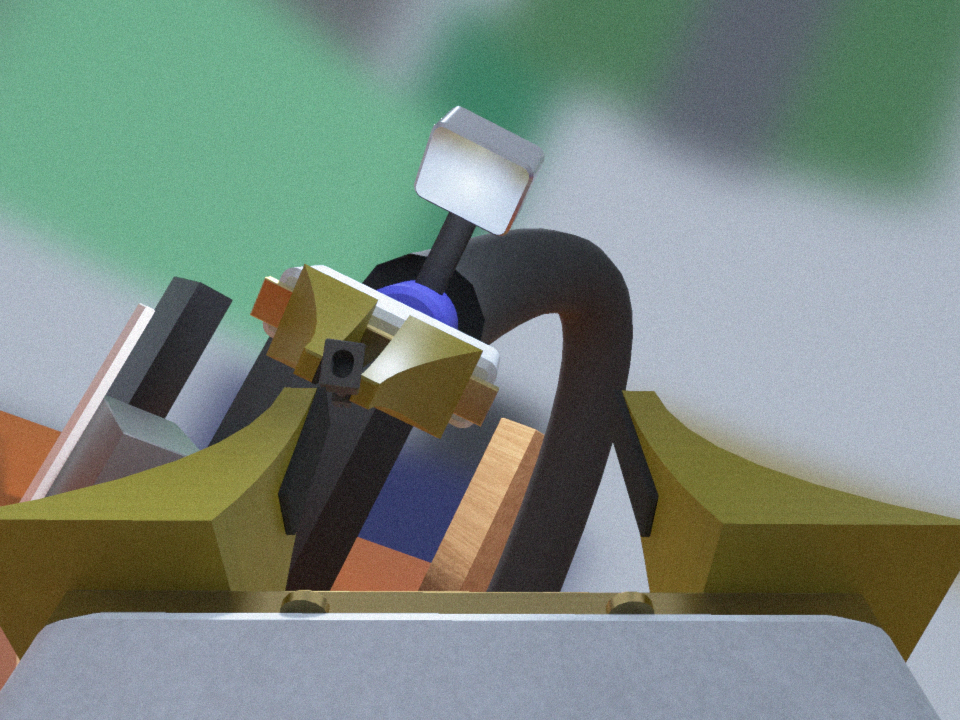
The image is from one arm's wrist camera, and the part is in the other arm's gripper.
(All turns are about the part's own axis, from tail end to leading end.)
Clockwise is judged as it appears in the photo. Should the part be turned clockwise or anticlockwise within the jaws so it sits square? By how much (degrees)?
19° clockwise

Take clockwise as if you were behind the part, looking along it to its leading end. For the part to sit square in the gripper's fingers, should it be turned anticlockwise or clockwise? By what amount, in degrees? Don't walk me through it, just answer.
19° anticlockwise
